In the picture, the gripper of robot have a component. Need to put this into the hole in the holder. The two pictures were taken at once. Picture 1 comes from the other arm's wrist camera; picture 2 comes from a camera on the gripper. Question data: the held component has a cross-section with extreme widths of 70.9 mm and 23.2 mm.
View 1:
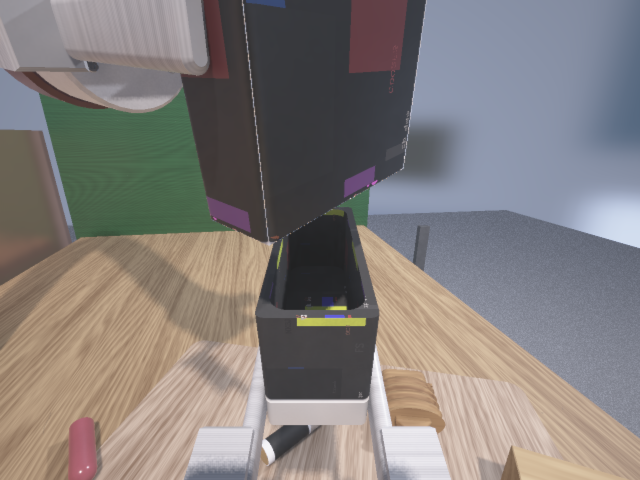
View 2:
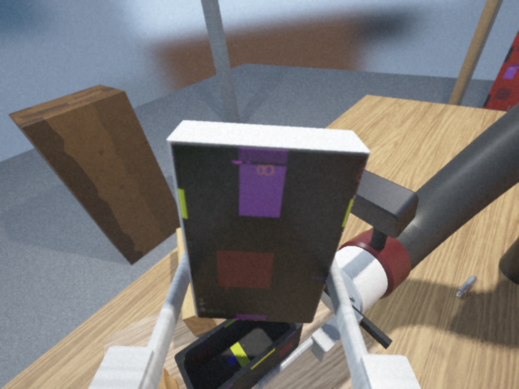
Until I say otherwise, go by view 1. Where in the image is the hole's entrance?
(317, 245)
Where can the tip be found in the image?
(324, 189)
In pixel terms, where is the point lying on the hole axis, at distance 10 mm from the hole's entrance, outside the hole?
(317, 222)
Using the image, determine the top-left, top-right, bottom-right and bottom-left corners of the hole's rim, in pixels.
(288, 209), (345, 209), (368, 310), (266, 310)
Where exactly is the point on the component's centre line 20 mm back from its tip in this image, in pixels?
(324, 122)
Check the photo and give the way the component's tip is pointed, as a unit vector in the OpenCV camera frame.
[0.01, 0.86, 0.52]
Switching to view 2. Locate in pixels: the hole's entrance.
(242, 338)
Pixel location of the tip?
(255, 303)
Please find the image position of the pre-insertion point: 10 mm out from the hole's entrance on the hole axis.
(242, 330)
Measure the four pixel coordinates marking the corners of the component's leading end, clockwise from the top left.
(203, 286), (308, 291), (313, 323), (196, 316)
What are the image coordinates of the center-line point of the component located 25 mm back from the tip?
(257, 278)
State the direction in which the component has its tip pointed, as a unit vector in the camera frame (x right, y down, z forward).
[-0.05, 0.82, 0.57]
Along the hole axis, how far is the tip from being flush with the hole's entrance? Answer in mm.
26.5 mm
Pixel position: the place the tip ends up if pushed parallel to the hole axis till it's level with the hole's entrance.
(255, 324)
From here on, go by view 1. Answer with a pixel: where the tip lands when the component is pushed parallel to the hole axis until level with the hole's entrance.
(323, 261)
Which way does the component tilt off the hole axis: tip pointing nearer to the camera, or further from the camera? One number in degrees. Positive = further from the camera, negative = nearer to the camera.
3
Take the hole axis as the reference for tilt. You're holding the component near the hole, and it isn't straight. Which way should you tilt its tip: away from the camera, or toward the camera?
toward
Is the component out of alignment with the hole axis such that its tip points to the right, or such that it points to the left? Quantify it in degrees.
1° right
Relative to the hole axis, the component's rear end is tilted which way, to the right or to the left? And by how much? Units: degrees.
1° left
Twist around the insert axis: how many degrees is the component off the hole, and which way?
38°, clockwise
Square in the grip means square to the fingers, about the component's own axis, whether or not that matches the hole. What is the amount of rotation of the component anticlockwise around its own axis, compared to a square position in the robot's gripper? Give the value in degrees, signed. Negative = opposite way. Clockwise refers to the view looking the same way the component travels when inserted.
0
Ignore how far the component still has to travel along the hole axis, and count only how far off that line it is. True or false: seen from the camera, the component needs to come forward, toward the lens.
False
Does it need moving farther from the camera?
Yes.
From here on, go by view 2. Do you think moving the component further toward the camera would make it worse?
No
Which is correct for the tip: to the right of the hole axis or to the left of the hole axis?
Right
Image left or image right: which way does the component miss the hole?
Image right
